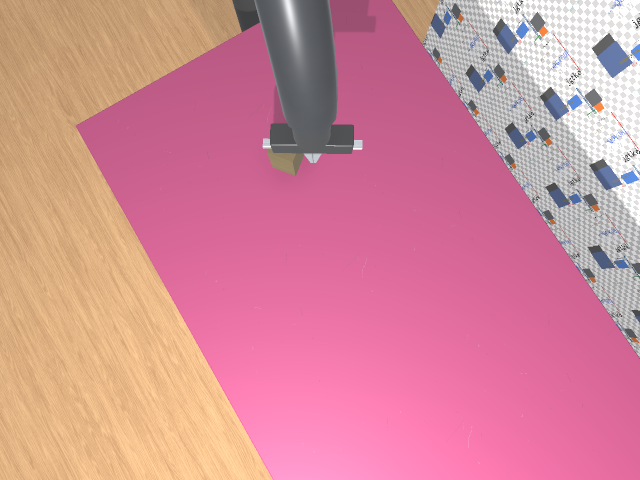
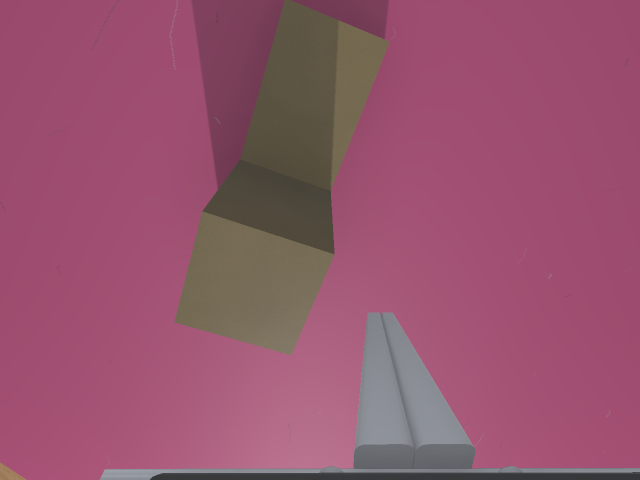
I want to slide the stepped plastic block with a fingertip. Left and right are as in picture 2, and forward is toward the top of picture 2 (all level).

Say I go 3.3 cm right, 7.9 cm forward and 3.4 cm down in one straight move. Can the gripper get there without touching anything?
Yes.
